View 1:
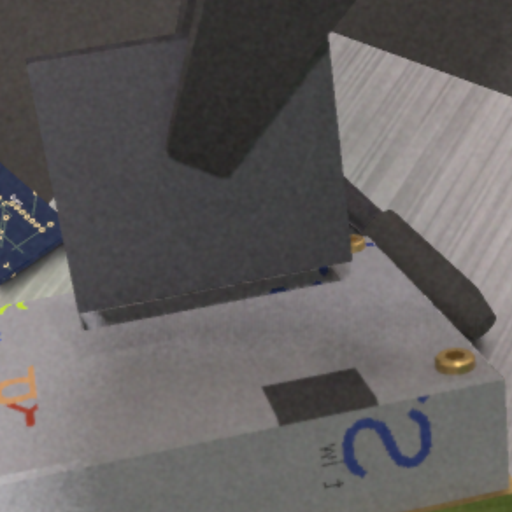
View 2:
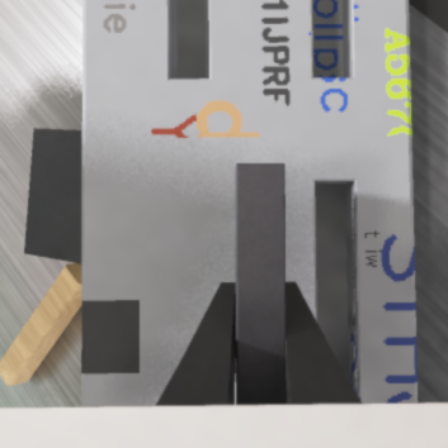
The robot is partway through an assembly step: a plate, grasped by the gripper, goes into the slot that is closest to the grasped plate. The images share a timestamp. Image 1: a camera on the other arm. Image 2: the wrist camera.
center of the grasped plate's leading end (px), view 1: (214, 281)
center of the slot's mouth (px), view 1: (211, 296)
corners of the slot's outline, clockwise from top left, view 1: (80, 313), (330, 264), (342, 279), (84, 329)
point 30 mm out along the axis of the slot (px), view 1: (186, 130)
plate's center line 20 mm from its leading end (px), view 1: (195, 160)
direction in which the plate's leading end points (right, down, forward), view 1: [0.13, 0.90, 0.41]
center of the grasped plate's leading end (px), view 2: (253, 294)
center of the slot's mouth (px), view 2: (336, 294)
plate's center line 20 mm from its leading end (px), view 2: (256, 309)
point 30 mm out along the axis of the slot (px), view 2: (357, 315)
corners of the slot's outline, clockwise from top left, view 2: (314, 180), (354, 180), (359, 409), (318, 409)
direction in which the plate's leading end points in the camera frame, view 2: [-0.06, 0.06, 1.00]
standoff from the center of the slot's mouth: 9 mm
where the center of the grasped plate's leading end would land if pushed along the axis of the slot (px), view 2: (253, 289)
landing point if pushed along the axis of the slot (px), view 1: (221, 332)

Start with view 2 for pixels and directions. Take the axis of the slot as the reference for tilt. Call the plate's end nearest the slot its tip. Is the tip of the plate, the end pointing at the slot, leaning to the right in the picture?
No

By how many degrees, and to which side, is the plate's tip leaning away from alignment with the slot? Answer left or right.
2.0 degrees, left

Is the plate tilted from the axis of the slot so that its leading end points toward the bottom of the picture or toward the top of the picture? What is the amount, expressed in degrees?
0.2 degrees down

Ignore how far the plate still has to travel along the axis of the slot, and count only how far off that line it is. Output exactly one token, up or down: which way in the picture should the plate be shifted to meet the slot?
down

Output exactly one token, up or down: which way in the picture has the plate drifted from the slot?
up

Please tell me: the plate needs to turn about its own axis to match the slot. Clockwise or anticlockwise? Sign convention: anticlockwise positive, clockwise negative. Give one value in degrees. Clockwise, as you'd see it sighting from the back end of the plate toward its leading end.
0.4
